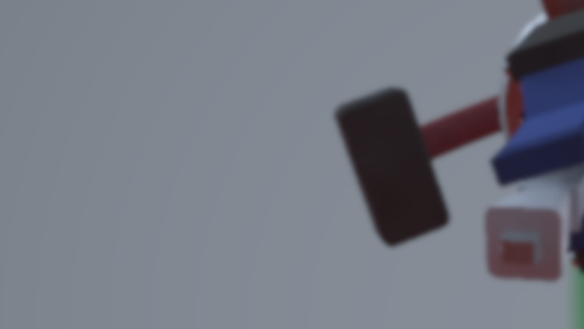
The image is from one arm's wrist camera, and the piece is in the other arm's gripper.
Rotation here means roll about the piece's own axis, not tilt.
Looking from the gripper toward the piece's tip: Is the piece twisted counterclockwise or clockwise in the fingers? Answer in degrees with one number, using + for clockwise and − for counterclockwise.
-19
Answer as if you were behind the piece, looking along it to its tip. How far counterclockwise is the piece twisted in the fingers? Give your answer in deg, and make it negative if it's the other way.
+19
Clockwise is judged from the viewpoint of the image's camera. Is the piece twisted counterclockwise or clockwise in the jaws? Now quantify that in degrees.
Clockwise, 19 deg
